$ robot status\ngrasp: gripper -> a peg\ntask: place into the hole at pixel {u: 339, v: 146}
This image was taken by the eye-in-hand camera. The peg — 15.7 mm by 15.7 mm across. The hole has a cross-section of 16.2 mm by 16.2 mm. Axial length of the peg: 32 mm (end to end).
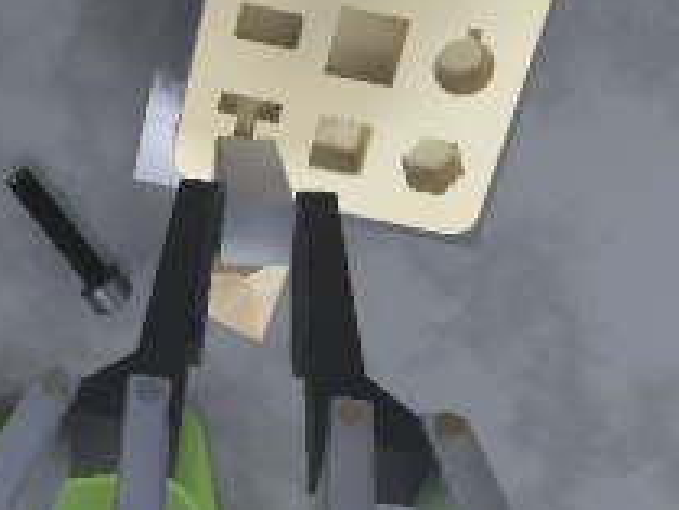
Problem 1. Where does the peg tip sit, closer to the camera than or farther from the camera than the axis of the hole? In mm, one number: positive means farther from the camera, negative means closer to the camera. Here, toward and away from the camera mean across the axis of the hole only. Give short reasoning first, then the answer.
Tip at [243, 165], hole at [339, 146]
Gap along the axis ≈ 41.8 mm
Pushed straight in, it lands at [240, 115]
Its miss has a component of 54.3 px closer to the camera
Scale that way ≈ 3.11 px/mm
Offset = 54.3 / 3.11 = 17.5 mm
Answer: -17.5
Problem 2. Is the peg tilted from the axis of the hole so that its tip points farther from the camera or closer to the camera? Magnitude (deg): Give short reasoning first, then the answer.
If it were straight, the peg would be seen about 21° from end-on
It's seen about 28° from end-on
Its tail end leans 28 - 21 = 7° farther from the camera, so its tip points closer to the camera
Answer: Closer, 7 degrees
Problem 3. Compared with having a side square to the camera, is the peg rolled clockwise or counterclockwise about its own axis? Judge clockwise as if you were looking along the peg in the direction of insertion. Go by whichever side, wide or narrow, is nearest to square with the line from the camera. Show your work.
Across its tip, its midline runs from [213, 164] to [274, 166]
Square to the camera, that would run from [213, 171] to [274, 159]
So it's rolled about 16° clockwise
Answer: Clockwise
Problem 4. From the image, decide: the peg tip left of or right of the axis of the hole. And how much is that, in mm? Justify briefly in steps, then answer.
Tip at [243, 165], hole at [339, 146]
Gap along the axis ≈ 41.8 mm
Pushed straight in, it lands at [240, 115]
Its miss has a component of 88.2 px left
Scale that way ≈ 3.31 px/mm
Offset = 88.2 / 3.31 = 26.6 mm
Answer: Left, 26.6 mm
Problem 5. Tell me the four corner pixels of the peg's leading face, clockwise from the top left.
[215, 136], [277, 138], [271, 193], [210, 191]
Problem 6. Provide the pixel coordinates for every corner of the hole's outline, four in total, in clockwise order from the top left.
[319, 116], [372, 127], [358, 176], [306, 165]
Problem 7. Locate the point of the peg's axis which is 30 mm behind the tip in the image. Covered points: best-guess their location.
[257, 229]
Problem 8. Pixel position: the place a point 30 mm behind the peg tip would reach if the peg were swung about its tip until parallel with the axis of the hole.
[247, 215]
